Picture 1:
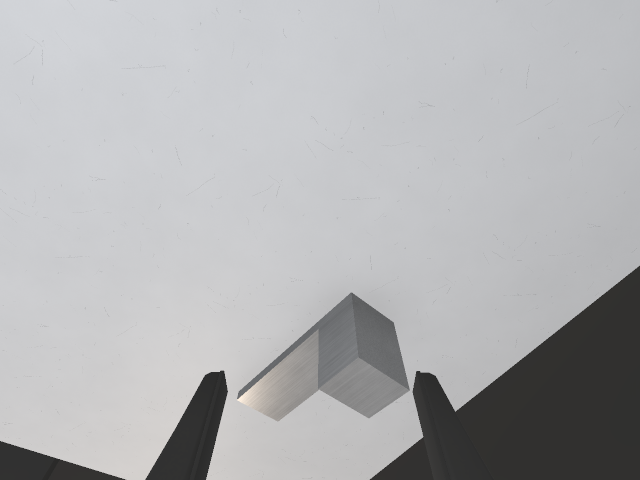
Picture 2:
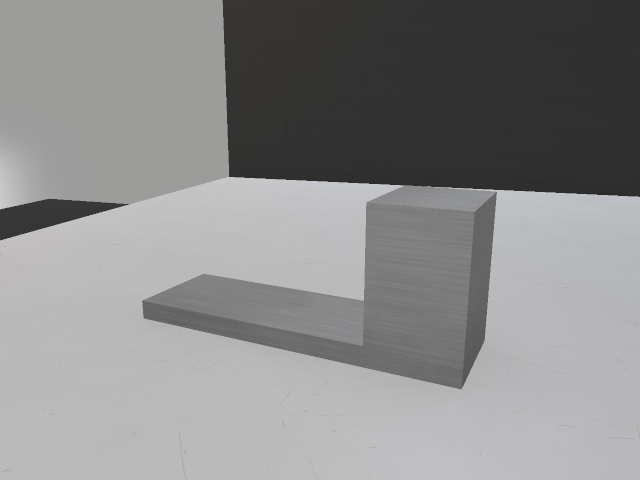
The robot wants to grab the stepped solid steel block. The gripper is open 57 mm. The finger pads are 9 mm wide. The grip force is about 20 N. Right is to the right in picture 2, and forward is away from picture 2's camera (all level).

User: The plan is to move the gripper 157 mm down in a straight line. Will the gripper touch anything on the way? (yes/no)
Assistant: no
